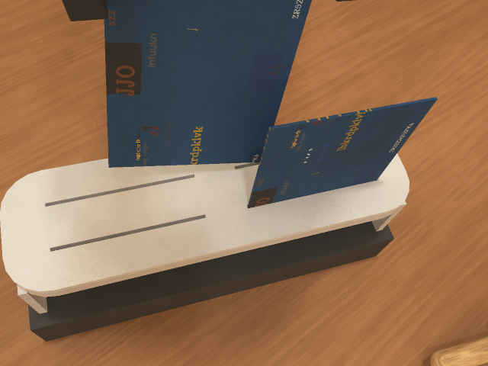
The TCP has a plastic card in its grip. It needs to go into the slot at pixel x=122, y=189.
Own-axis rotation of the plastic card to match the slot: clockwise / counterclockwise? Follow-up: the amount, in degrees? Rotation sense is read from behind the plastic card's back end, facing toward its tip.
Counterclockwise, 5°

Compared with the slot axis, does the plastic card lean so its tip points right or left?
Left

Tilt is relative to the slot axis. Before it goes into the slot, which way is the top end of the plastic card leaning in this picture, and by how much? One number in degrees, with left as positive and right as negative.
-7°

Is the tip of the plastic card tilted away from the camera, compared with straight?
No

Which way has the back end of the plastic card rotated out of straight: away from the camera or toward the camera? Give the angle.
Away from the camera, 14°

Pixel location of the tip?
(189, 164)

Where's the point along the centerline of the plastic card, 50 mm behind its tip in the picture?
(207, 35)

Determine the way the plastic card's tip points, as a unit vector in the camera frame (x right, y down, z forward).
[-0.18, 0.67, 0.72]

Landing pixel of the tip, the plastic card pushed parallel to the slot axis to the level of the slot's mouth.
(188, 185)

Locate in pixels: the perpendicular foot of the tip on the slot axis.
(117, 168)

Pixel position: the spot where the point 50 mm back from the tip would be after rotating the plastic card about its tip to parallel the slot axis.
(191, 65)
